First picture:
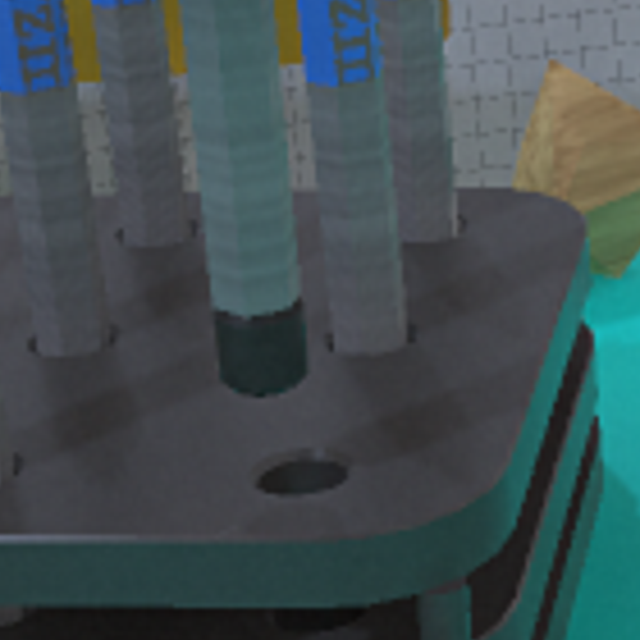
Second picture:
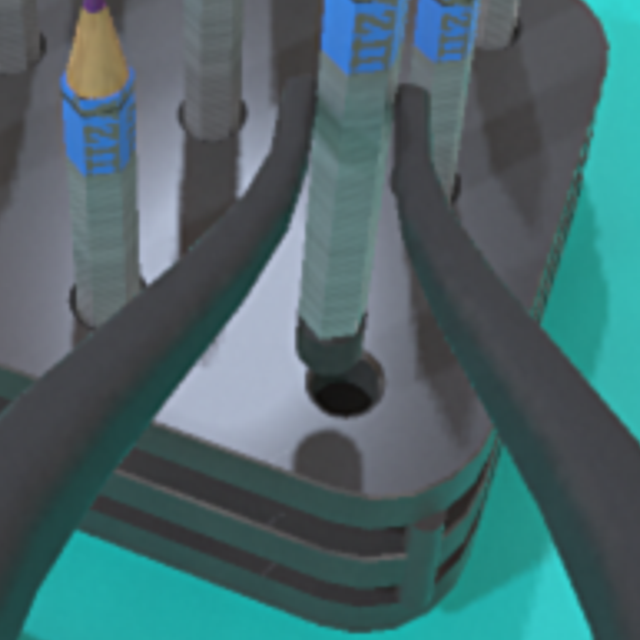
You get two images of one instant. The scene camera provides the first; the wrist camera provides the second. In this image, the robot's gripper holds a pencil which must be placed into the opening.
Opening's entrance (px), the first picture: [302, 471]
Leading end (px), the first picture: [265, 381]
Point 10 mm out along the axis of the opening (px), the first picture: [291, 380]
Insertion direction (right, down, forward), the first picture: [0.08, 0.92, 0.39]
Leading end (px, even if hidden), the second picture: [328, 347]
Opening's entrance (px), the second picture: [345, 381]
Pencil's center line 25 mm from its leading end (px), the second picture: [341, 232]
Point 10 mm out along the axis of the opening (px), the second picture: [349, 336]
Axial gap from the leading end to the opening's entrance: 11.3 mm
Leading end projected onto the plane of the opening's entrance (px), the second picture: [324, 397]
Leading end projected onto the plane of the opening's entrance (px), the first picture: [277, 485]

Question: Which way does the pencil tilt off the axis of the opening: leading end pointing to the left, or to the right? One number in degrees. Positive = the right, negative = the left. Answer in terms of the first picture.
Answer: -1

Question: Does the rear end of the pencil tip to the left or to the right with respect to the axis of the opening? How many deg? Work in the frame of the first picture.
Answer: 1° right

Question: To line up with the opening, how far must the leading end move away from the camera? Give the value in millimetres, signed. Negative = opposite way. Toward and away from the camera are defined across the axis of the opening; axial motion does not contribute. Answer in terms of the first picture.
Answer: 2.7

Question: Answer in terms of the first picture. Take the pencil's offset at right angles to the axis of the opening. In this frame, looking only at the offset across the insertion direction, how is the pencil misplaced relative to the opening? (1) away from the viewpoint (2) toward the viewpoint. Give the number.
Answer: 2

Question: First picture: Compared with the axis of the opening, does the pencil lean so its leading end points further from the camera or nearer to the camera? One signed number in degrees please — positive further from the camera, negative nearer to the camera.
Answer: 3
